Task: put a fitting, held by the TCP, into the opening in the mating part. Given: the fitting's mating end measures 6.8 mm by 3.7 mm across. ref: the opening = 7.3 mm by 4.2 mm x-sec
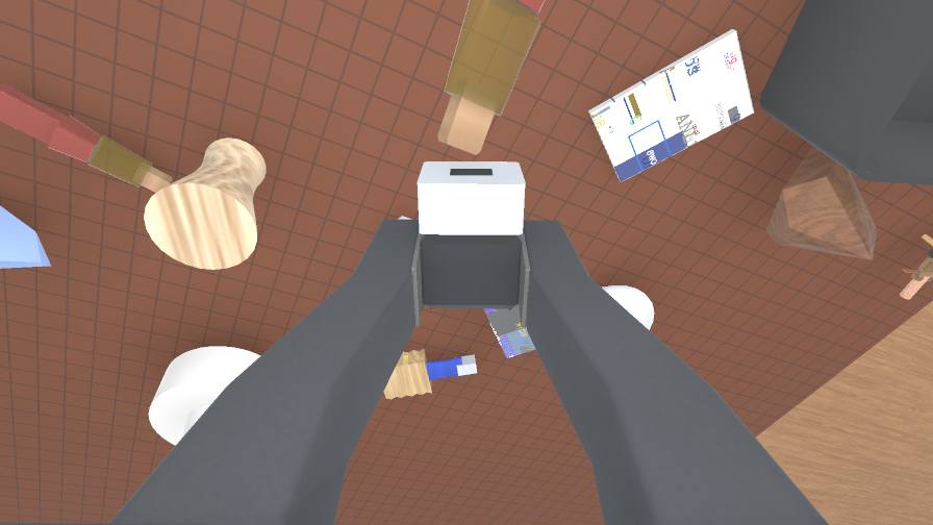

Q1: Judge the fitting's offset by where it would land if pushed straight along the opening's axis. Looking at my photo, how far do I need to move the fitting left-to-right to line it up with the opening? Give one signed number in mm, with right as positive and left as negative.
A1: +2.4 mm

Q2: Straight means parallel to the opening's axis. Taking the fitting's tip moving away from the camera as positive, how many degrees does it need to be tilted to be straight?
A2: 14°

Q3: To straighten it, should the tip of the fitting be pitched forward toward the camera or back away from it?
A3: The tip should be pitched back away from the camera.

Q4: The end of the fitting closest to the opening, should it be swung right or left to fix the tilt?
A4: It should be swung right.
